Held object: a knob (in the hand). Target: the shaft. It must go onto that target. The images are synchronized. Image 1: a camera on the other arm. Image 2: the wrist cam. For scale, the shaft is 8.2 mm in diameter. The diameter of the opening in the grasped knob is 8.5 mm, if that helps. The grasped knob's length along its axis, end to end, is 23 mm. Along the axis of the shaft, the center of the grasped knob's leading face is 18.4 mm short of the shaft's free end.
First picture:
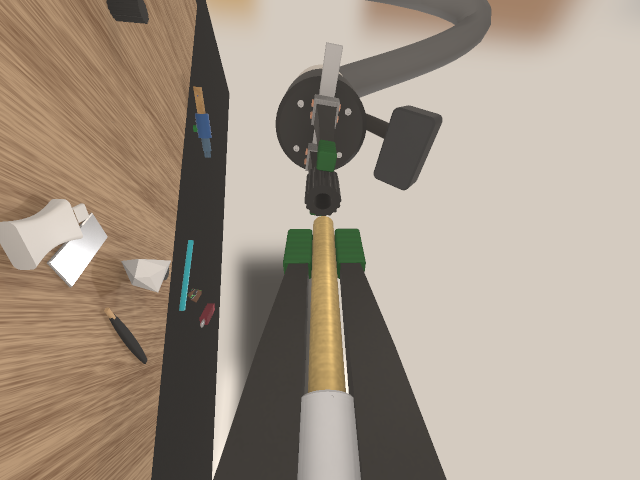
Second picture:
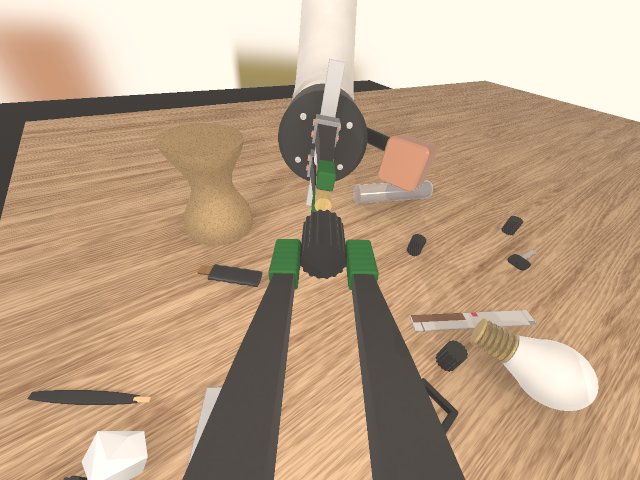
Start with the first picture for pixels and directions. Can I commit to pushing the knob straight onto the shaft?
Yes. It's lined up and straight, so guide it straight on.
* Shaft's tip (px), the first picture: (323,224)
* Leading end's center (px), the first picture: (322,201)
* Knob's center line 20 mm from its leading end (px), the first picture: (322,182)
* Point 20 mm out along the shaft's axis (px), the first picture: (322,199)
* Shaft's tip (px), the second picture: (323,205)
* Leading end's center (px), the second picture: (323,226)
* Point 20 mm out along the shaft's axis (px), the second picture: (323,228)
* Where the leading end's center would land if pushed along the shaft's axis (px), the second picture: (323,205)
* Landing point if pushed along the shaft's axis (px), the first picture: (323,224)
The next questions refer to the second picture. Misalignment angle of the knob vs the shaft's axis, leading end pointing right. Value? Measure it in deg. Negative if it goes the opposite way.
0
